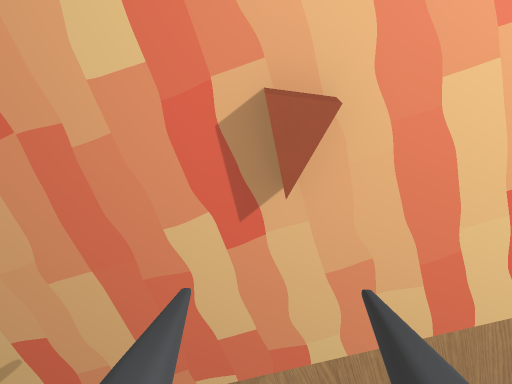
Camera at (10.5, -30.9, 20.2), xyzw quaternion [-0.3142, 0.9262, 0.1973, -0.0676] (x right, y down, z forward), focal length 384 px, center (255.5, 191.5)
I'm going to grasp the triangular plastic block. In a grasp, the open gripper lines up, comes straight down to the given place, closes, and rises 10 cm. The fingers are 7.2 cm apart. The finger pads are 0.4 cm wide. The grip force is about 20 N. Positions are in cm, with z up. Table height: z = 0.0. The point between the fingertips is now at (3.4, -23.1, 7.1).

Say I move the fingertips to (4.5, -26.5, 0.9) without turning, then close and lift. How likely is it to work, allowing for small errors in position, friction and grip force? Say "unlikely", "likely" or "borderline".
likely

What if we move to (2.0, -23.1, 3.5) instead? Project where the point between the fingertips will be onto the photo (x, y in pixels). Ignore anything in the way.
(294, 259)

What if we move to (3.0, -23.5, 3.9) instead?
(284, 248)

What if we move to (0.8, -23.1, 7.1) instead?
(322, 320)
